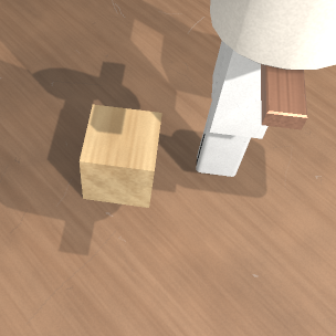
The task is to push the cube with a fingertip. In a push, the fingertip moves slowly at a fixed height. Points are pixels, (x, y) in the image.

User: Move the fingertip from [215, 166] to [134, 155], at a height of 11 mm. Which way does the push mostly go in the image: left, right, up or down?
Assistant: left

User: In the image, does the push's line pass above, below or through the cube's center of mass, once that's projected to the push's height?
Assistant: Above it

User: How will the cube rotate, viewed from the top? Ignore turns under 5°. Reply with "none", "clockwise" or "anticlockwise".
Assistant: anticlockwise
